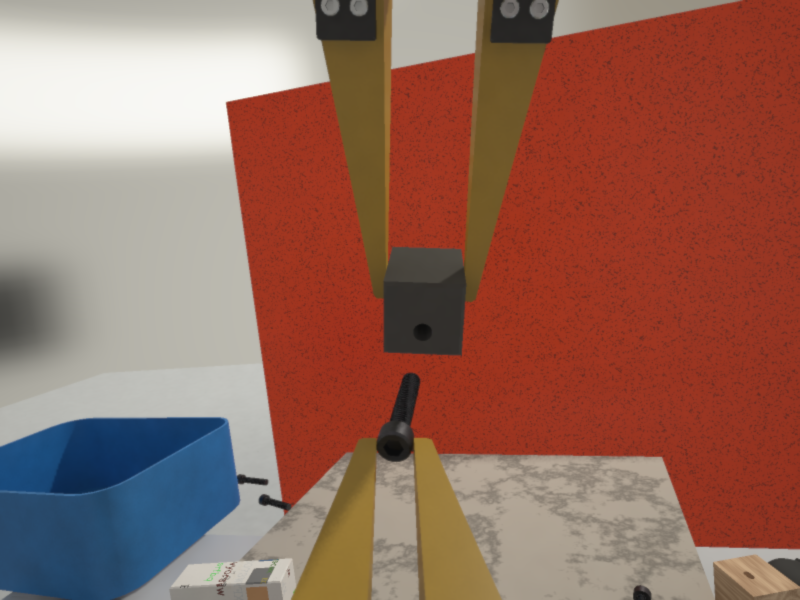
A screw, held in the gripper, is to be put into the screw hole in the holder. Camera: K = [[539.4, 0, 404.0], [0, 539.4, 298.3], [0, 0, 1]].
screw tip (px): (411, 380)
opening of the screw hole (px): (422, 332)
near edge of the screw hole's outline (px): (423, 323)
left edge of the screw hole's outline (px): (413, 331)
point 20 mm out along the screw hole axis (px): (421, 359)
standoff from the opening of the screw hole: 24.7 mm
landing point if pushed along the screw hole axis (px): (414, 344)
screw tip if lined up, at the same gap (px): (420, 367)
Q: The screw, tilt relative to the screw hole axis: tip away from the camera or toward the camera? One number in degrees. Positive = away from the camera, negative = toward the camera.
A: 1.2
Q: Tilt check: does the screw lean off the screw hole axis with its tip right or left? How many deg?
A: right, 5.1°
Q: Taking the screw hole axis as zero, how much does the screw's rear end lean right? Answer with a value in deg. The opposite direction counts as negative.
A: -5.1
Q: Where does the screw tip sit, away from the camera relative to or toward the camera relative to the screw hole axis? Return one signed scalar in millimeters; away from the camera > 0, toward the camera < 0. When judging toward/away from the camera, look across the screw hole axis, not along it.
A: 5.0
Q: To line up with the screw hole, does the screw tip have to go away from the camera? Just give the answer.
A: no
